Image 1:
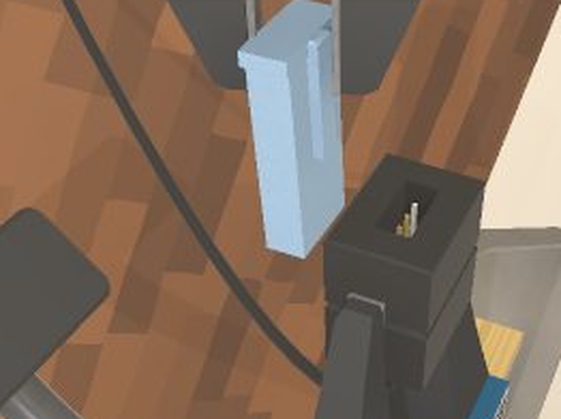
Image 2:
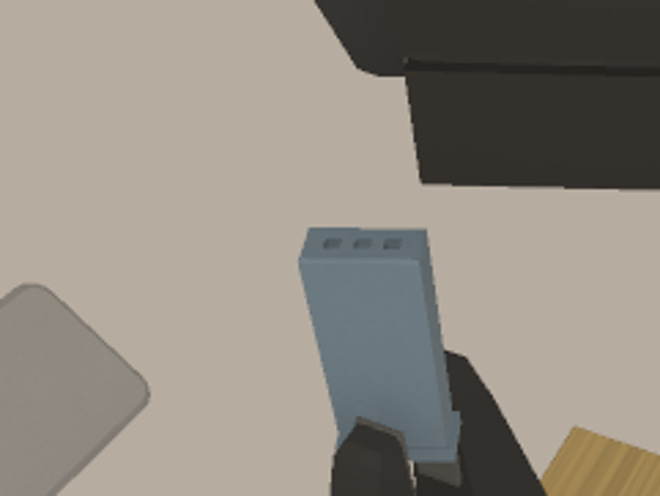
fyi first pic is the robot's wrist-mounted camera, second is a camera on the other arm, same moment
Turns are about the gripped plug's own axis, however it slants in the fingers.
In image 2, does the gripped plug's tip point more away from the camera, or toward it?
Toward

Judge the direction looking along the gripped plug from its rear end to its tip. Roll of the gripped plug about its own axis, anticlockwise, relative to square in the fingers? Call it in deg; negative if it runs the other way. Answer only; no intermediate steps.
-23
